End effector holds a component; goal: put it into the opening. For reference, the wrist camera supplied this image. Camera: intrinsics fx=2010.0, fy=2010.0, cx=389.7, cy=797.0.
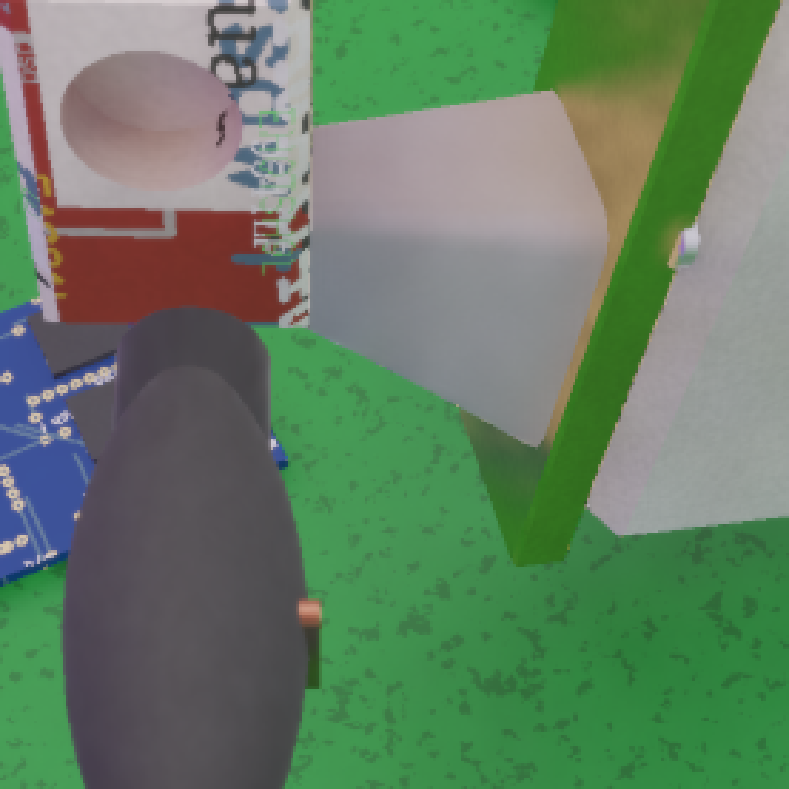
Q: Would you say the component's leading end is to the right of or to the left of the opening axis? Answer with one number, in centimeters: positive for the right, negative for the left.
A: 0.4
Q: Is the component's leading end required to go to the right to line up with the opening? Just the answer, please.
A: no
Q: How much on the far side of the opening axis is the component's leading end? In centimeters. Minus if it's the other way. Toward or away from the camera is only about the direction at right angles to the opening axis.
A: 1.1
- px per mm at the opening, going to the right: 15.2
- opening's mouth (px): (151, 123)
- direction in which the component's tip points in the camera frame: [-0.03, -0.88, 0.48]
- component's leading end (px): (193, 357)
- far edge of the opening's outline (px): (148, 190)
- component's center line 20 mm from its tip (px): (187, 598)
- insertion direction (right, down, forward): [-0.01, -0.88, 0.47]
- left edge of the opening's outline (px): (59, 114)
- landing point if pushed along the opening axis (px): (199, 244)
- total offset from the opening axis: 1.1 cm
